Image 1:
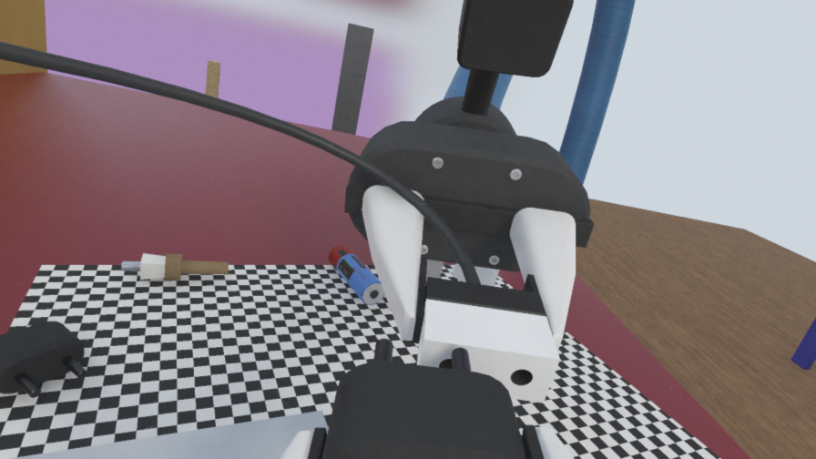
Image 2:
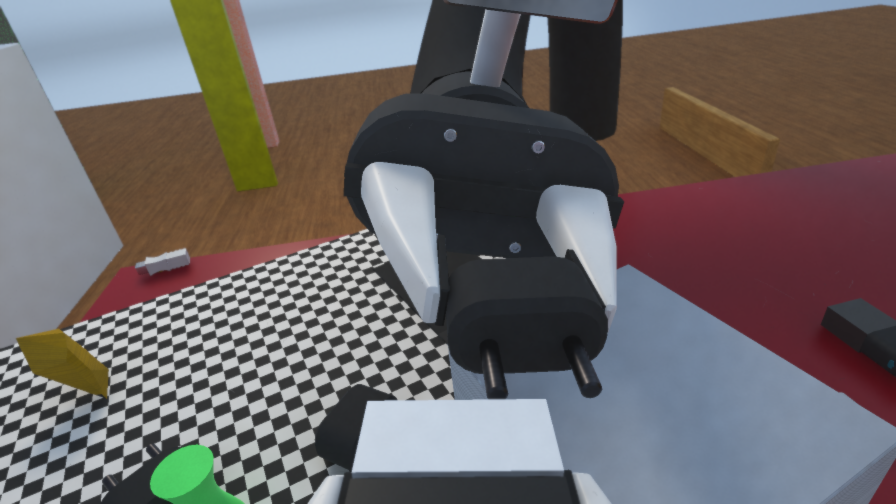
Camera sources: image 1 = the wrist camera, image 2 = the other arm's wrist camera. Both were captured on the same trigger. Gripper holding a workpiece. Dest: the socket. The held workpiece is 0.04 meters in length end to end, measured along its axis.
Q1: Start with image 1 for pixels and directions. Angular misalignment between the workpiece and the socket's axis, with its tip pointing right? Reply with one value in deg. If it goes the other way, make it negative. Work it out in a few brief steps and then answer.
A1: Tip at [422, 348]
30 mm back along its center line: [424, 450]
If it were straight, that would be at [416, 456]
The difference has a component of 8.8 px right
At about 5.21 px/mm, that's 8.8 / 5.21 = 1.7 mm
Its tail end leans asin(1.7 / 30) = 3° that way, so its tip points left
Answer: -3

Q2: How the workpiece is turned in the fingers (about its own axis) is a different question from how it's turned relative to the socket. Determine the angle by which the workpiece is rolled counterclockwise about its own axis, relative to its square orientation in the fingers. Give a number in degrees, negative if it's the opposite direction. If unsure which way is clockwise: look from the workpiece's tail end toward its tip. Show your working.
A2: Across its tip, its midline runs from [376, 343] to [467, 354]
Square in the fingers, that would run from [375, 349] to [468, 347]
So it's rolled about 10° clockwise
Answer: -10

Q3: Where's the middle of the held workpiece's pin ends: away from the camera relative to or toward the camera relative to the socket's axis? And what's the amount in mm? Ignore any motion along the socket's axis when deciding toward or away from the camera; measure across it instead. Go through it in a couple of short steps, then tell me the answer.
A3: Image 1: tip at [422, 348], socket at [485, 372]
Image 2: tip at [545, 394], socket at [457, 431]
Let g be the gap along the axis, d the offset away from image 1's camera, and s the offset to the right in image 1
s ≈ -16.0 mm
In image 1 it looks -6.7 mm out along the axis: 0.7 g + 0.71 d + 0.06 s = -6.7
In image 2 it looks 6.8 mm out along the axis: 0.69 g - 0.71 d + 0.14 s = 6.8
Solving: g = 2.4 mm, d = -10.4 mm
Answer: 10.4 mm toward

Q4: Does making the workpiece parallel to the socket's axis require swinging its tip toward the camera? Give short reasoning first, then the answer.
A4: If it were straight, the workpiece would be seen about 42° from end-on
It's seen about 39° from end-on
Its tail end leans 42 - 39 = 3° toward the camera, so its tip points away from the camera
Answer: Yes
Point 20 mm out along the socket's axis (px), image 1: [493, 437]
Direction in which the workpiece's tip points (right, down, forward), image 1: [0.01, -0.41, 0.91]
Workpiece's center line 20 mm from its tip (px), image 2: [527, 333]
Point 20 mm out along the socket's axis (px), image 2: [456, 369]
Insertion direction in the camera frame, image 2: [-0.01, 0.41, -0.91]
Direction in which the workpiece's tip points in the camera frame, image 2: [0.04, 0.46, -0.89]
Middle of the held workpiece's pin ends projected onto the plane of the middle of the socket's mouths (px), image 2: [547, 402]
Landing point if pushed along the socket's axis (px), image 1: [422, 342]

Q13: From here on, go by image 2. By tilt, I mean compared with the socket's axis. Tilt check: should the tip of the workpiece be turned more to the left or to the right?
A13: left
